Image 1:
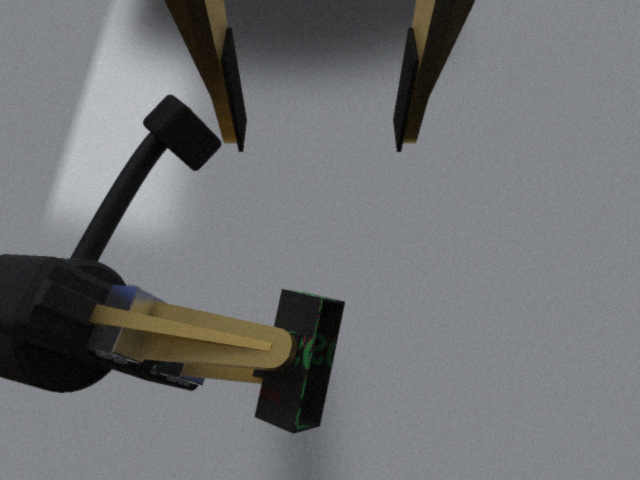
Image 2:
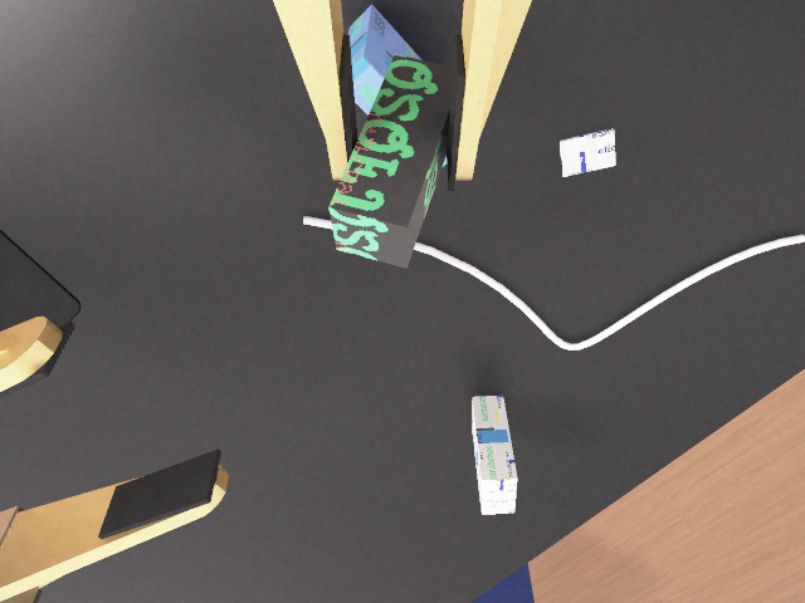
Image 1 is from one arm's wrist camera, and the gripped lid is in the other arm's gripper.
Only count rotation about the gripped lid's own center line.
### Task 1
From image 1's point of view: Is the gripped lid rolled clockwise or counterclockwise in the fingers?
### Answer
counterclockwise
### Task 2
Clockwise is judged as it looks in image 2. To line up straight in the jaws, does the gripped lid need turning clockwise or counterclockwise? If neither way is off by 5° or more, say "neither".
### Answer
counterclockwise
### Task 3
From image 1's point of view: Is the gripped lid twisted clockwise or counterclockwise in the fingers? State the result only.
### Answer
counterclockwise
